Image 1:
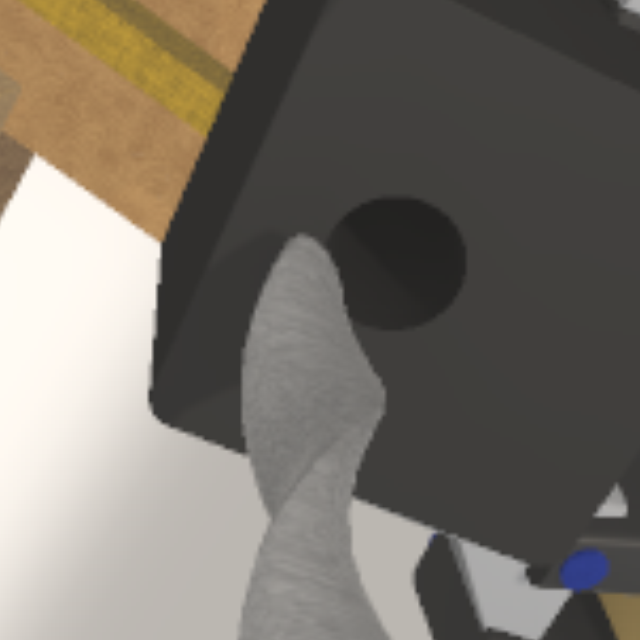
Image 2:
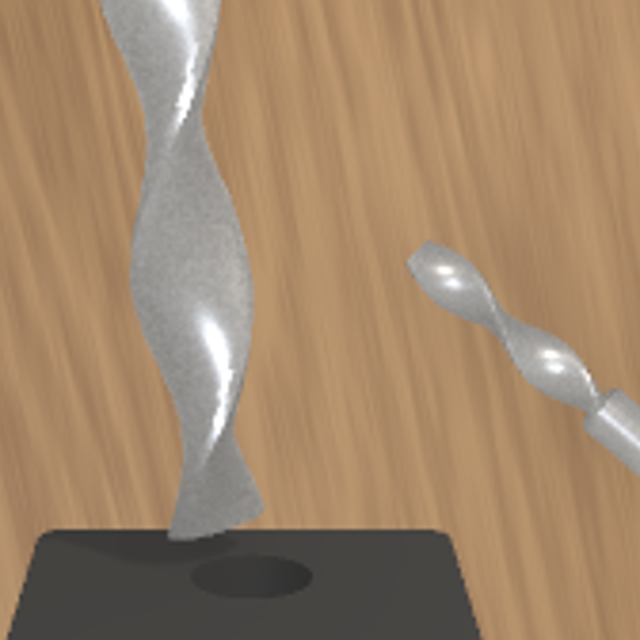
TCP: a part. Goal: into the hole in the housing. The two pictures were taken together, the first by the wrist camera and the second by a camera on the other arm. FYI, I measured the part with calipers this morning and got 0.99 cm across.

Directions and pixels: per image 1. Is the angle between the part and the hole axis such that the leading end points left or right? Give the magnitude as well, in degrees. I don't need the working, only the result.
0°

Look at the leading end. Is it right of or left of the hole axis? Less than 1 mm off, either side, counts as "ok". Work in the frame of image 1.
left

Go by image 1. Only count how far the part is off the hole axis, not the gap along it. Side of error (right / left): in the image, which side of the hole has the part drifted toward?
Left

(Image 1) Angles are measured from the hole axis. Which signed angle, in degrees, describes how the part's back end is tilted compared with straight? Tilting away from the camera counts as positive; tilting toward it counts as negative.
+6°

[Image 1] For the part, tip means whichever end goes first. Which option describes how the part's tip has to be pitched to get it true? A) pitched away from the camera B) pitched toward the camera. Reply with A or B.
A
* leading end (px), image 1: x=311, y=294
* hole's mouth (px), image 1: x=394, y=265
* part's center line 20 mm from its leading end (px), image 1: x=315, y=488
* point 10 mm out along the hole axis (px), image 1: x=399, y=342
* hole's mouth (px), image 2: x=251, y=576
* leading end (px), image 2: x=217, y=521
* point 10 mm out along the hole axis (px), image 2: x=251, y=461
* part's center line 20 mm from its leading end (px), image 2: x=192, y=289
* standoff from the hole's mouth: 3 mm
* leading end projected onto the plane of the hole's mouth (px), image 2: x=217, y=555
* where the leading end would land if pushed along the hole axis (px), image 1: x=311, y=272

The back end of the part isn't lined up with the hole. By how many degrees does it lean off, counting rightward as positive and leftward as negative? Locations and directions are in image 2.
-5°

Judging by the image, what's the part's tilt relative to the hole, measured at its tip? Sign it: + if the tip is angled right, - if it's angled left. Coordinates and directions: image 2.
5°
